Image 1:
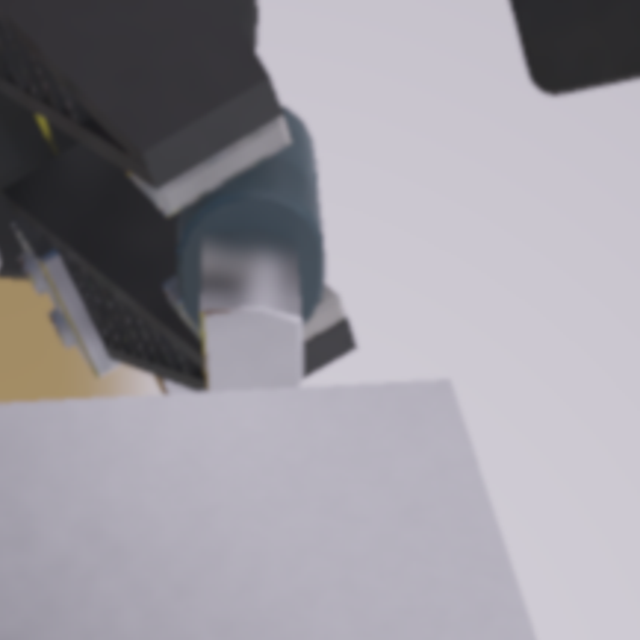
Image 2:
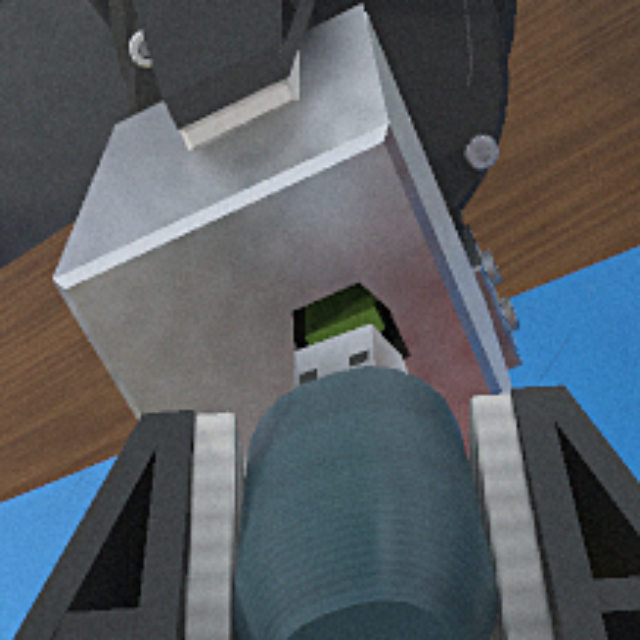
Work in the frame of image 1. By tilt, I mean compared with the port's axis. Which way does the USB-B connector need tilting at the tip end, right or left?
Right

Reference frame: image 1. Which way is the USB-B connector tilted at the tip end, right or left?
Left

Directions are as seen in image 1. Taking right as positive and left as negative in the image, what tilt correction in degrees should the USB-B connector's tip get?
4°

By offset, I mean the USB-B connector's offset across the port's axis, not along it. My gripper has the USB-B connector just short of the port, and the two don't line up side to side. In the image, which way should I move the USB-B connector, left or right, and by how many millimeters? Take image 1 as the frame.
Left, 4 mm

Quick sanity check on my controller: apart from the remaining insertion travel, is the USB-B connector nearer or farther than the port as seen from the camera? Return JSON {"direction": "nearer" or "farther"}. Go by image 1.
{"direction": "nearer"}
